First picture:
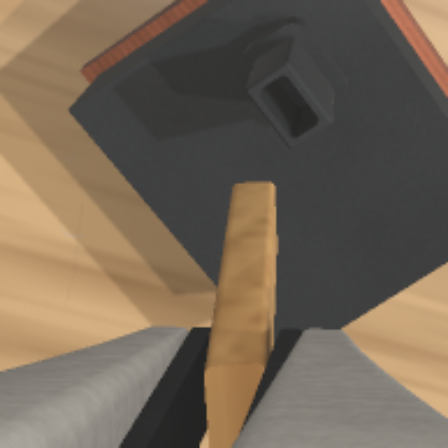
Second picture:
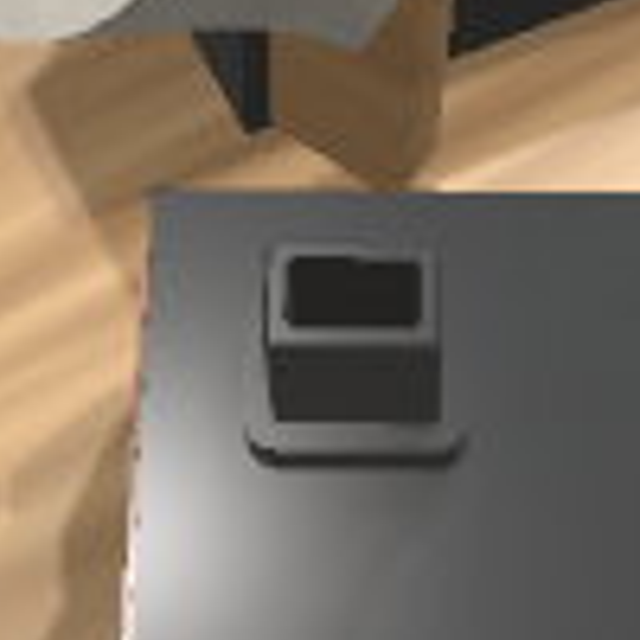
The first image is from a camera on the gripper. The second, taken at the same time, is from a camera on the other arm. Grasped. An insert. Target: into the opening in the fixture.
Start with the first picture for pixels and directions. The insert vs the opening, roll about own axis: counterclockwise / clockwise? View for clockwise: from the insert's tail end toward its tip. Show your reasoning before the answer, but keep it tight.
Across its tip, its midline runs from [233, 218] to [276, 216]
Matched to the opening, that would run from [237, 228] to [272, 206]
So it's rolled about 34° clockwise
So: clockwise
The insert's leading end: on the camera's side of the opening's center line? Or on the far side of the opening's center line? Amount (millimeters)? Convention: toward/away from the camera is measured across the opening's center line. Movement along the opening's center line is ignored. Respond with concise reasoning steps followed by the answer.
The first picture: tip at [255, 217], opening at [289, 107]
The second picture: tip at [355, 131], opening at [352, 293]
Let g be the gap along the axis, d the offset away from the first picture's camera, and s the offset to the right in the first picture
s ≈ -1.2 mm
In the first picture it looks 13.0 mm out along the axis: 0.34 g + 0.94 d + 0.01 s = 13.0
In the second picture it looks 9.1 mm out along the axis: 0.37 g - 0.72 d + 0.58 s = 9.1
Solving: g = 31.3 mm, d = 2.5 mm
So: 2.5 mm to the far side
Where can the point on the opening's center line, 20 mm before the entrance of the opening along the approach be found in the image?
[277, 161]
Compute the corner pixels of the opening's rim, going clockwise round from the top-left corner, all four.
[256, 92], [284, 73], [321, 121], [292, 140]
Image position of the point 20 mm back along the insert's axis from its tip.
[246, 316]
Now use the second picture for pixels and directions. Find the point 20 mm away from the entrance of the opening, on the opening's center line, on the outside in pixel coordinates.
[346, 168]
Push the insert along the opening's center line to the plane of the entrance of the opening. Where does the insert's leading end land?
[363, 331]
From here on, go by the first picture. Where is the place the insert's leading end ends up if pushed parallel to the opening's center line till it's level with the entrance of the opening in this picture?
[277, 121]
